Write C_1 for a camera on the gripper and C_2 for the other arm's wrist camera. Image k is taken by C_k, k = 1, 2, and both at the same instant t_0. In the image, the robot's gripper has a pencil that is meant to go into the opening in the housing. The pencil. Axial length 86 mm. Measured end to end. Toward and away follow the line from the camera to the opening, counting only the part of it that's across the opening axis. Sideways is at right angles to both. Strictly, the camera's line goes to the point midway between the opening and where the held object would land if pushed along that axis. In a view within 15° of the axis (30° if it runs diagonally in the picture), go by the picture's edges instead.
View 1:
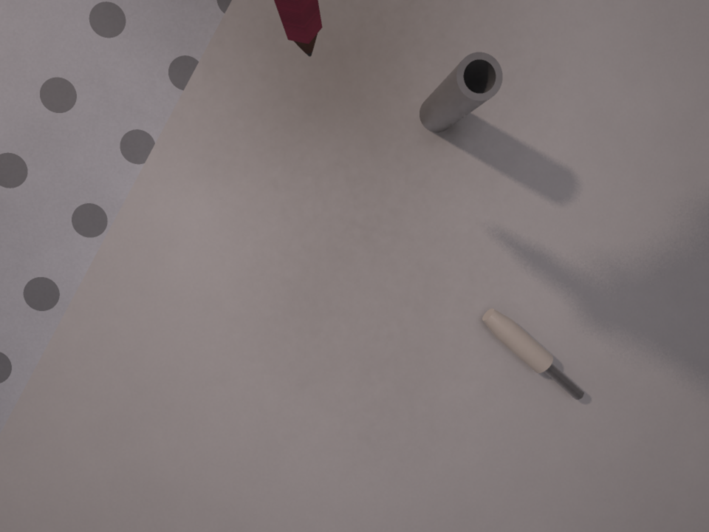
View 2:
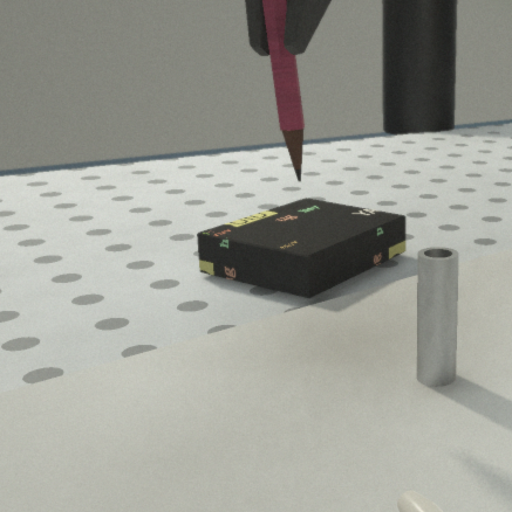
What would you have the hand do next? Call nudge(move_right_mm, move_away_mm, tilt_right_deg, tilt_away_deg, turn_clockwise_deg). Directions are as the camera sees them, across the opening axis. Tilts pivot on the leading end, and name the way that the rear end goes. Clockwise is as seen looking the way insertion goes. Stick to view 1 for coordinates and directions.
nudge(35.2, 23.9, 5, 3, 0)
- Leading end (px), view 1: [309, 54]
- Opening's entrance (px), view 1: [479, 76]
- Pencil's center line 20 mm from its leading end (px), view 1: [298, 12]
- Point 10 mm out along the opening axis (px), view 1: [495, 62]
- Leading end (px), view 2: [299, 181]
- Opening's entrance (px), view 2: [438, 253]
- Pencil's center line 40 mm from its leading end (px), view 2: [281, 41]
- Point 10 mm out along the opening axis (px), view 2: [438, 220]
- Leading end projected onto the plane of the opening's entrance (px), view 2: [301, 238]
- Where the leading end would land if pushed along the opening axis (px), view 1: [308, 80]
